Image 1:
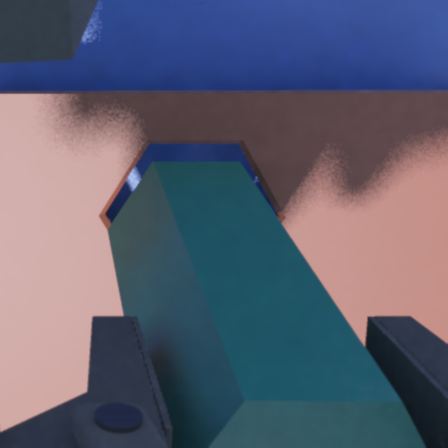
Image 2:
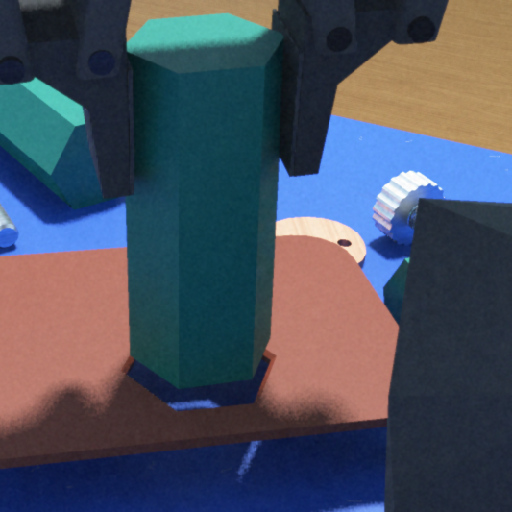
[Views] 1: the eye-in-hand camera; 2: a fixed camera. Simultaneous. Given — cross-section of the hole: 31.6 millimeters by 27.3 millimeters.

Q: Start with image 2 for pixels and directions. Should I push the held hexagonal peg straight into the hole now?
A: Not yet. Swing the held hexagonal peg's rear end 4° right, pivoting on its tip. Move the held hexagonal peg 1.2 mm towards the camera. Then push it straight in.
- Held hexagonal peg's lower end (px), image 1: [191, 230]
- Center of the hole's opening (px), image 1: [191, 216]
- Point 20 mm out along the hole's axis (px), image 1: [206, 264]
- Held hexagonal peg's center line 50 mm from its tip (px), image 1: [264, 404]
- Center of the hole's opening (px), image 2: [199, 363]
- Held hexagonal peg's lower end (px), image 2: [200, 346]
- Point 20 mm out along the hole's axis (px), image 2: [206, 284]
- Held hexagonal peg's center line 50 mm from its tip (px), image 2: [203, 130]
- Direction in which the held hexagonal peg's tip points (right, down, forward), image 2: [0.01, 0.84, 0.54]
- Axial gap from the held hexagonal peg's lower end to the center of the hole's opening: 3.4 mm
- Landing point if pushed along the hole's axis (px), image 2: [199, 359]
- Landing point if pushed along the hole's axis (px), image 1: [189, 222]
